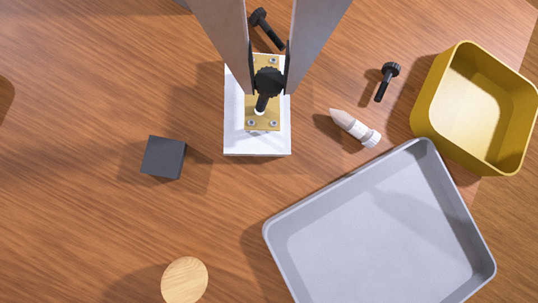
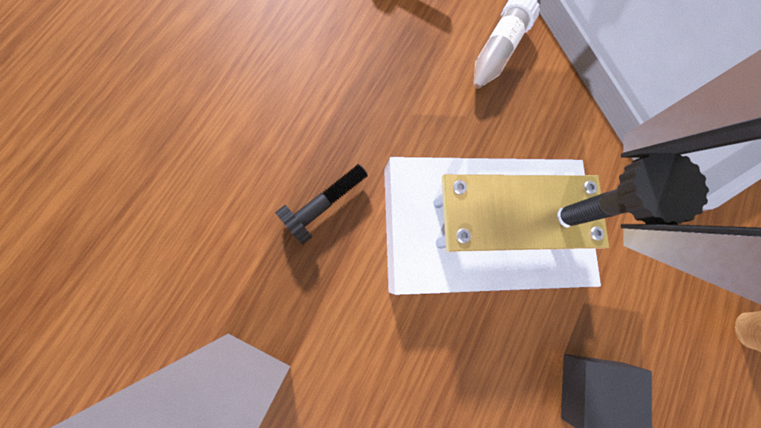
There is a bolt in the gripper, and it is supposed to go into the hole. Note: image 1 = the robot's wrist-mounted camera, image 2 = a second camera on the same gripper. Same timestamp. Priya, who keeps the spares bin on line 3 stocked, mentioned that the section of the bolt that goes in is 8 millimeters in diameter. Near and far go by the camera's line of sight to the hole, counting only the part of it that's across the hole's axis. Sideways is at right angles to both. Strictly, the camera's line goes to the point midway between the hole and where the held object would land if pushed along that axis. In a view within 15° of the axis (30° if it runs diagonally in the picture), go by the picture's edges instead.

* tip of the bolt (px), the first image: (260, 108)
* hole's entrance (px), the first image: (259, 110)
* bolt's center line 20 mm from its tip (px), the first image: (263, 97)
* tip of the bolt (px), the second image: (569, 215)
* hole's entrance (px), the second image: (567, 216)
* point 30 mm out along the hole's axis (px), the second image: (634, 199)
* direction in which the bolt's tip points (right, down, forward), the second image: [-0.03, 0.18, 0.98]
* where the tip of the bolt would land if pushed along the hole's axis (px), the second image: (565, 216)
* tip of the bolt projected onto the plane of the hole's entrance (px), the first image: (259, 109)
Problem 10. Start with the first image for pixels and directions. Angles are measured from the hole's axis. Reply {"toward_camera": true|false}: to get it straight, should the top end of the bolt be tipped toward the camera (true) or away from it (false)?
{"toward_camera": true}
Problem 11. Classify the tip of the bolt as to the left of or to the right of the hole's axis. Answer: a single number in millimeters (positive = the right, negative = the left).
-0.4
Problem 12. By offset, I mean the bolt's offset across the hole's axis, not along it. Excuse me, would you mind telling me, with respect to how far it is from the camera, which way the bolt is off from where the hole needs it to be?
Too far from the camera
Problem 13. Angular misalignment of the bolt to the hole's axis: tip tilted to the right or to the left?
right
